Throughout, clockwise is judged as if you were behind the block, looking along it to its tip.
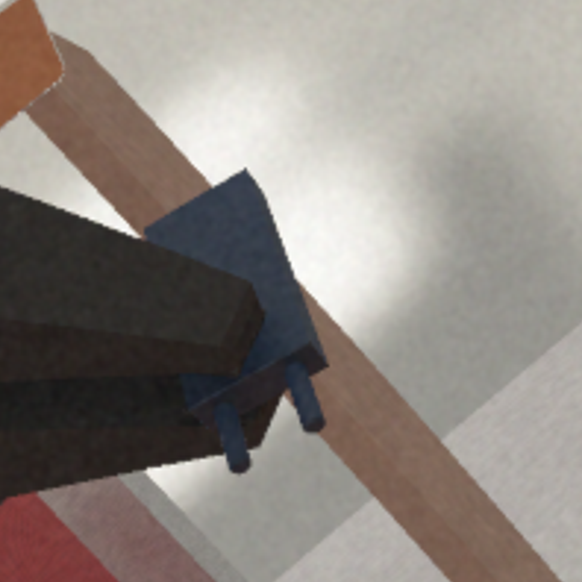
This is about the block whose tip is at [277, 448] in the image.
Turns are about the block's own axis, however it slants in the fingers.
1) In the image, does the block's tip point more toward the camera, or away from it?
toward
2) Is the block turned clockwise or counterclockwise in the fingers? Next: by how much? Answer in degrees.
15° clockwise
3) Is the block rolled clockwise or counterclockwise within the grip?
clockwise
